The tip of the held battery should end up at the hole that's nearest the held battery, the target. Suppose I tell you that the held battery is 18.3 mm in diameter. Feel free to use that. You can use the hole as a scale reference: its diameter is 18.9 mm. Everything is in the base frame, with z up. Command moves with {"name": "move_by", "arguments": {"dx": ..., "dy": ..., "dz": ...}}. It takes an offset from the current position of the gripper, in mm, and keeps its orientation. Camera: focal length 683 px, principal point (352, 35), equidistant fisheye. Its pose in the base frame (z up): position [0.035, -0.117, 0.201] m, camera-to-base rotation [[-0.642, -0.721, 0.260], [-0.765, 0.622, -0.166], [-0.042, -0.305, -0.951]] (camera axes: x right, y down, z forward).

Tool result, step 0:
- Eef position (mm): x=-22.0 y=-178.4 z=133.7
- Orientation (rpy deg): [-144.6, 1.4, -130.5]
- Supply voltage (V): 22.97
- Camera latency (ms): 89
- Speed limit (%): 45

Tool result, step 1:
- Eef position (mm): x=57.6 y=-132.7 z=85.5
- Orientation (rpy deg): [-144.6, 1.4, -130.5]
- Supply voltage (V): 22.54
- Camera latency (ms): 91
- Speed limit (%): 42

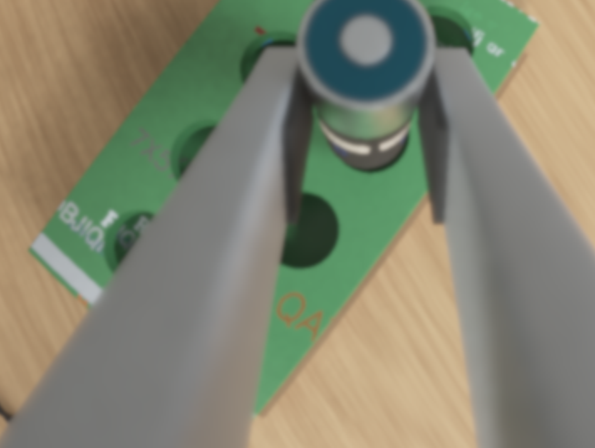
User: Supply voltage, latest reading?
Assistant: 22.54 V
